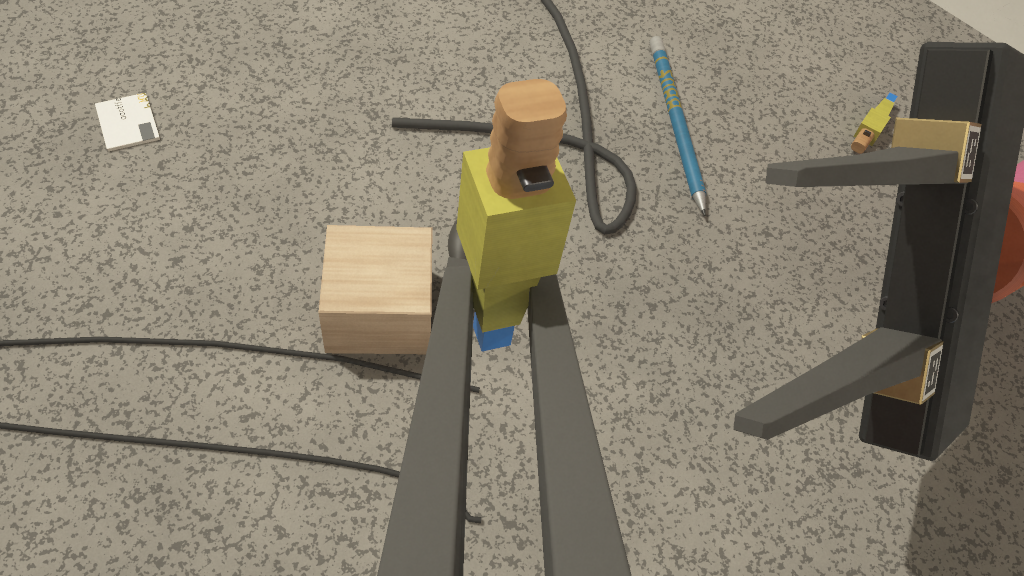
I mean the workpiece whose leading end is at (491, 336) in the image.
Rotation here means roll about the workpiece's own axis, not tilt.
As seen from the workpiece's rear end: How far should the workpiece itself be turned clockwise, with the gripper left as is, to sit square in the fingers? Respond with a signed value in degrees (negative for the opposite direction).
17

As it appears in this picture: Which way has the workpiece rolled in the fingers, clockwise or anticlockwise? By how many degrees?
17° anticlockwise
